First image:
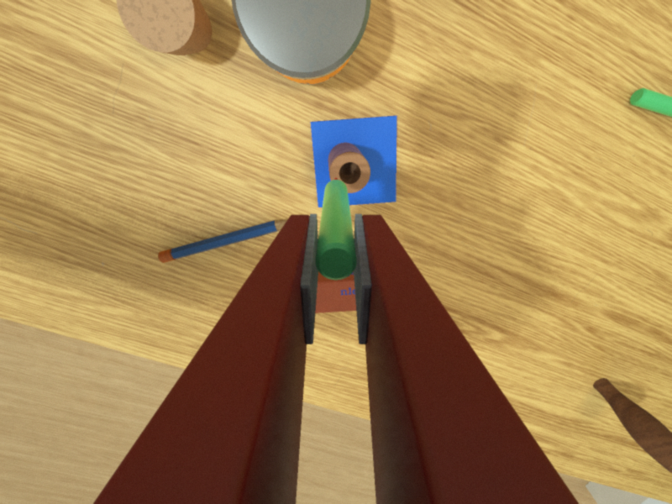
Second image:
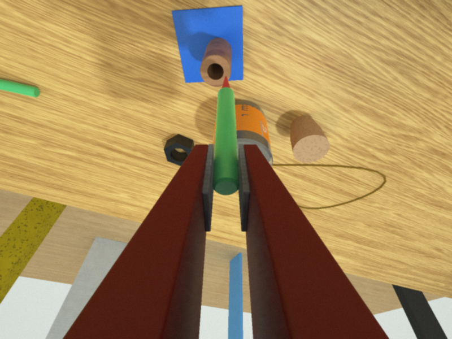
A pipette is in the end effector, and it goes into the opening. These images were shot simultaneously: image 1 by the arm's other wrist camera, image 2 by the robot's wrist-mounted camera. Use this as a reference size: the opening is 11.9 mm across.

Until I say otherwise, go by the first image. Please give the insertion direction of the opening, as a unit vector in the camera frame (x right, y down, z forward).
[-0.04, -0.42, 0.91]
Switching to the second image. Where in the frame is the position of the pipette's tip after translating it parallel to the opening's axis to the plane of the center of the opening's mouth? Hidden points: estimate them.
[226, 71]
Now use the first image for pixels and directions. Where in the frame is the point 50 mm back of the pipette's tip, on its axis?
[336, 206]
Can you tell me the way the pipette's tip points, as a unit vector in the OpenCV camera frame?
[0.00, -0.41, 0.91]
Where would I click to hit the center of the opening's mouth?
[349, 173]
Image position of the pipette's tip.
[336, 178]
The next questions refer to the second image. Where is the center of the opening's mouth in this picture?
[215, 71]
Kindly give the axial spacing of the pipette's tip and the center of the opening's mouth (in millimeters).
11.3 mm
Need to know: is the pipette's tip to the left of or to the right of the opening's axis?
right
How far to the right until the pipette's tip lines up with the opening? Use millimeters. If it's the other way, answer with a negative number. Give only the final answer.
-7.9
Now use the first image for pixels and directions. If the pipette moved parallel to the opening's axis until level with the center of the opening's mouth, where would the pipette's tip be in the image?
[335, 174]
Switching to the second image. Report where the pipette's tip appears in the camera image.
[225, 77]
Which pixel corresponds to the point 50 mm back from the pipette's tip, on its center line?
[225, 116]
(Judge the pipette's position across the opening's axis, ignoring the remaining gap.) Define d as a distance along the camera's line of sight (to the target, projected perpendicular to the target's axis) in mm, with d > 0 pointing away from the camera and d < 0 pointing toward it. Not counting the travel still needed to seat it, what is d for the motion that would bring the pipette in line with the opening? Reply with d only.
1.9
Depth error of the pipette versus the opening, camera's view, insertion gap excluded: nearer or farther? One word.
nearer
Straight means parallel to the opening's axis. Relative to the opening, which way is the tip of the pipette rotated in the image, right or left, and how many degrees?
Left, 2 degrees
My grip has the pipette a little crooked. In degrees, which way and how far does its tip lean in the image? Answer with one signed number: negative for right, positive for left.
2°
